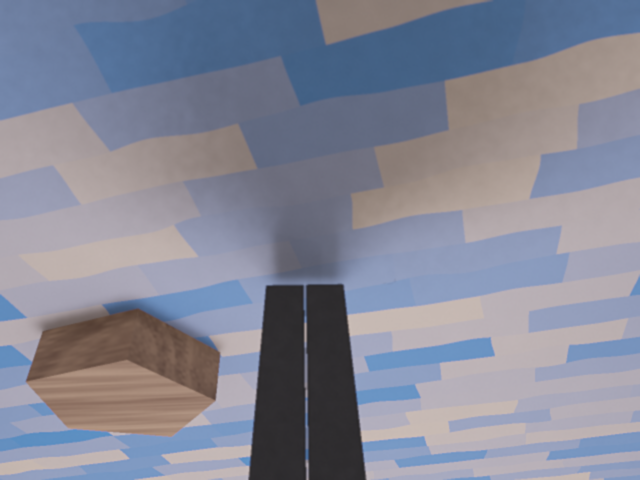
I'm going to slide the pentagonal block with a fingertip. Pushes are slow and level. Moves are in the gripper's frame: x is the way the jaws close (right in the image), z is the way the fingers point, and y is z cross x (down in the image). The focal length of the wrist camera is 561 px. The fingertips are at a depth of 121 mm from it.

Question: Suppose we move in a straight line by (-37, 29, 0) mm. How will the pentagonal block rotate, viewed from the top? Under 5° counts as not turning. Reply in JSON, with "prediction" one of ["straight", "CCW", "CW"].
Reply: {"prediction": "straight"}

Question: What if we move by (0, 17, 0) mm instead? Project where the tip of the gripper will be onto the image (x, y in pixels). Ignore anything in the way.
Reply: (305, 346)
